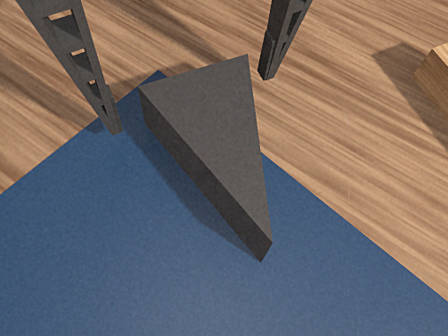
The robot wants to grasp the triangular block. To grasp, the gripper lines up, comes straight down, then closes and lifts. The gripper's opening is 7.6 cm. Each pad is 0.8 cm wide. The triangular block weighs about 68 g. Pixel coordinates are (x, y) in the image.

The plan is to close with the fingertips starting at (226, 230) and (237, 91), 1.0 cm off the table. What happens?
A finger hits the triangular block on the way in.
